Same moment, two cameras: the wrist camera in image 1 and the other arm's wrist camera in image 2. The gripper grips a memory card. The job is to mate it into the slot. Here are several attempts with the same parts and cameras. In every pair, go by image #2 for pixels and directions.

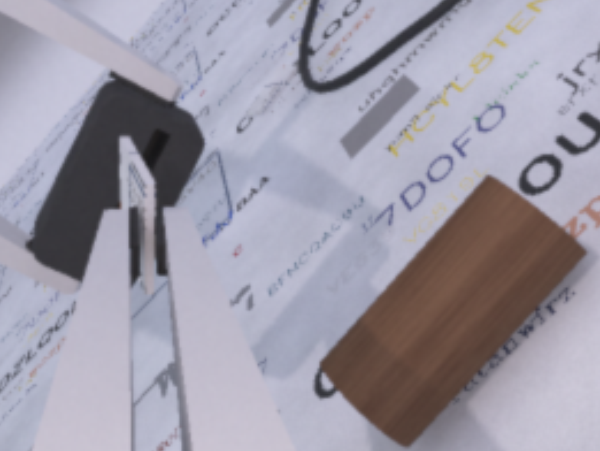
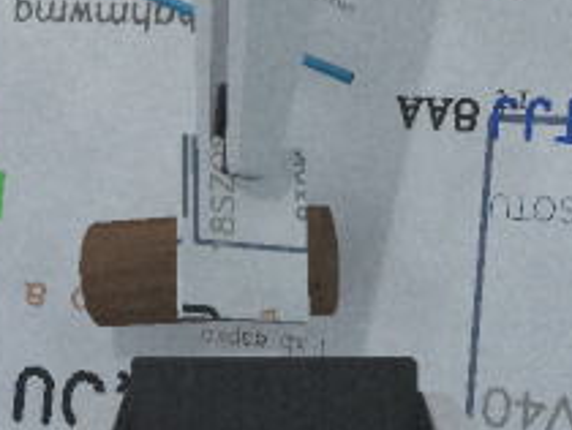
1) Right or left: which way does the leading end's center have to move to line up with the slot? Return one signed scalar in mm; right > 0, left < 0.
-1.4

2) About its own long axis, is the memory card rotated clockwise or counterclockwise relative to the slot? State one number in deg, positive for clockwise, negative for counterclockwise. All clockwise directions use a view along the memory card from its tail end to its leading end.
-26

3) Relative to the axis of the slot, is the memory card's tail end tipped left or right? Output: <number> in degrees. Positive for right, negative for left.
-1

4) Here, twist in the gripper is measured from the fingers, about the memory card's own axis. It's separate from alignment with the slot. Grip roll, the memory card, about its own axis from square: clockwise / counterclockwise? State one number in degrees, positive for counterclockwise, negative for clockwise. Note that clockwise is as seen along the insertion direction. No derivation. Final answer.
-2

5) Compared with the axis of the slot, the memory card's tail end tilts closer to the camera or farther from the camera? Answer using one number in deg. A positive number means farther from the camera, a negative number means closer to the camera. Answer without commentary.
6

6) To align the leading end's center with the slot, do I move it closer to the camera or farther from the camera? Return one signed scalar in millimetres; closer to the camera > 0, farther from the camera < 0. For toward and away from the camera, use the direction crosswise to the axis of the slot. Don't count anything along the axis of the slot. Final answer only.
-3.7

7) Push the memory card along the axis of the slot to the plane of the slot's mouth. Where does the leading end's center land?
(244, 357)

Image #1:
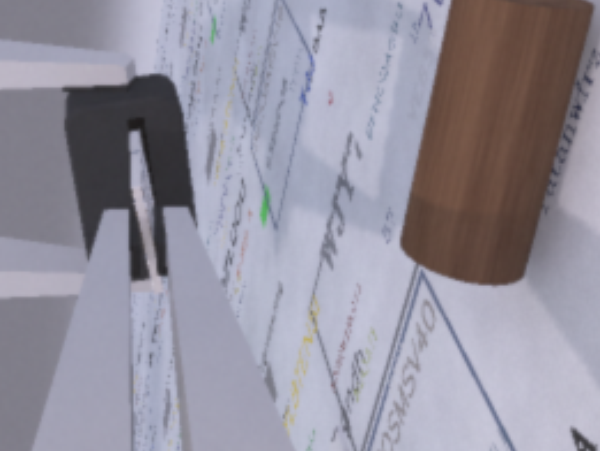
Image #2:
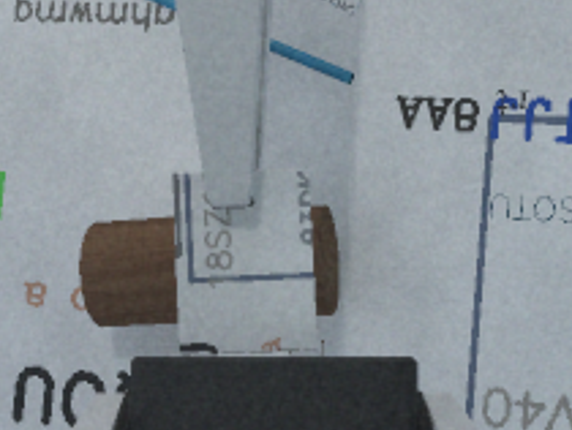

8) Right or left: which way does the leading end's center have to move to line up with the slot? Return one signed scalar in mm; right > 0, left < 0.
-2.1

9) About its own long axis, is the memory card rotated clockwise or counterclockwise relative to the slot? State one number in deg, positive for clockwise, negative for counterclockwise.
-3

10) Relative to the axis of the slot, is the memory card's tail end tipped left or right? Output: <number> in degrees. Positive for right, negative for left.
-3

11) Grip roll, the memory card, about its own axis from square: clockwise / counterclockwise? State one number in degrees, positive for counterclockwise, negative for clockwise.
9

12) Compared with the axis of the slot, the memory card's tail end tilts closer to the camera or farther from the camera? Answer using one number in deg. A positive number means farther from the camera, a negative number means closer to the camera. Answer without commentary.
-2

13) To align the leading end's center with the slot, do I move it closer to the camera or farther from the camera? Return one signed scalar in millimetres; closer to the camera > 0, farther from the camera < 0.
0.0

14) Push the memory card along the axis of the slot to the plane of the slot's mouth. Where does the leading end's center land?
(248, 357)

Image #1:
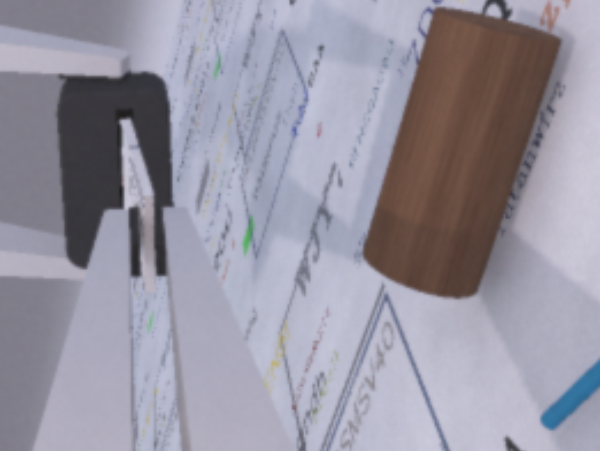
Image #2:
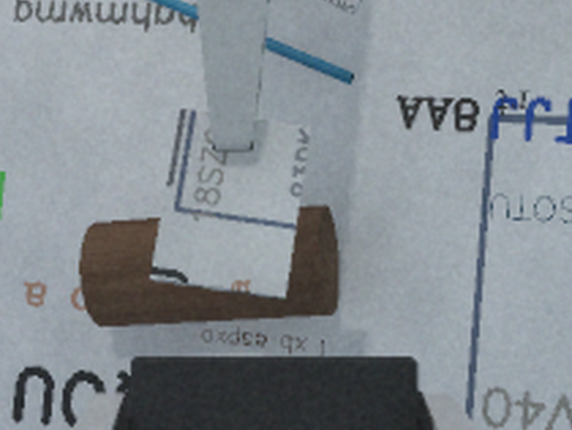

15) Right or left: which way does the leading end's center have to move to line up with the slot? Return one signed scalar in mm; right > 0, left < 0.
3.4

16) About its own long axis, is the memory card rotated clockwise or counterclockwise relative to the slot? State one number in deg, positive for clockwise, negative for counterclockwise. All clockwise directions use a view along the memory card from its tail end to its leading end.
0

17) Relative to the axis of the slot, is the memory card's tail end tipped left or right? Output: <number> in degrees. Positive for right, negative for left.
9

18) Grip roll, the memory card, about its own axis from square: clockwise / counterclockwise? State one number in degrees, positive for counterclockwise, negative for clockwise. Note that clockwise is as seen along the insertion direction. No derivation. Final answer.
-1

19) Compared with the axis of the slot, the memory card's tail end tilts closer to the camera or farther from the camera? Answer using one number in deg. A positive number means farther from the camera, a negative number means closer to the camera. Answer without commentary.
7

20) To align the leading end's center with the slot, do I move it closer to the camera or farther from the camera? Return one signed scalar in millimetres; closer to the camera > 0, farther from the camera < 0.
0.3

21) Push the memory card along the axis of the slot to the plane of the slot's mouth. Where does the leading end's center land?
(217, 357)

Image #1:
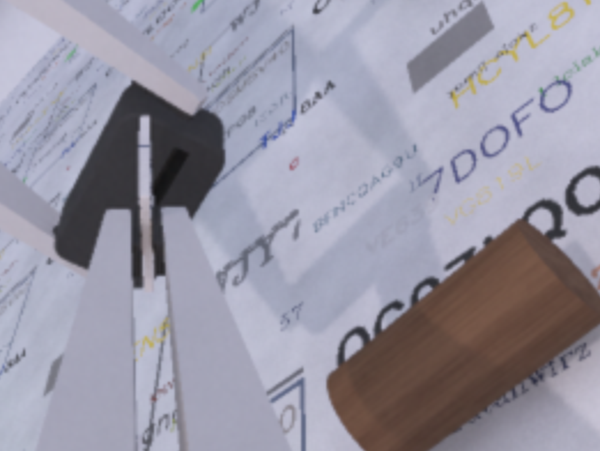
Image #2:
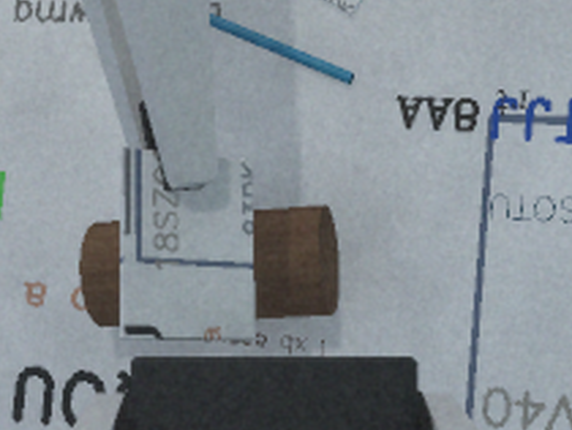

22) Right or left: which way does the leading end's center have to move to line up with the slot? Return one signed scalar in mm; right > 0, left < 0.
8.2

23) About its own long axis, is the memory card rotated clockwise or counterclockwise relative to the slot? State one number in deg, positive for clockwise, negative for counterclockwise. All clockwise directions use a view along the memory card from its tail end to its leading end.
-27

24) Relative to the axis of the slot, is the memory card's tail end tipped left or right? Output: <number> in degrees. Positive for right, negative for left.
-1

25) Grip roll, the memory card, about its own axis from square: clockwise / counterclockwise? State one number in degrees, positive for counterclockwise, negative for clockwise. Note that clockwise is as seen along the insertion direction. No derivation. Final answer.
0

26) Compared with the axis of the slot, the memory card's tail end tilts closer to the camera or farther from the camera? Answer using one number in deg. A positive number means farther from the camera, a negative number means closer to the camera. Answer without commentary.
3

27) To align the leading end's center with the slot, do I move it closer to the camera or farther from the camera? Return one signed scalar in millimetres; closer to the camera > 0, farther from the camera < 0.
-6.3

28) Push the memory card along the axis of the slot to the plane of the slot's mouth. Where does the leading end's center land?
(188, 356)
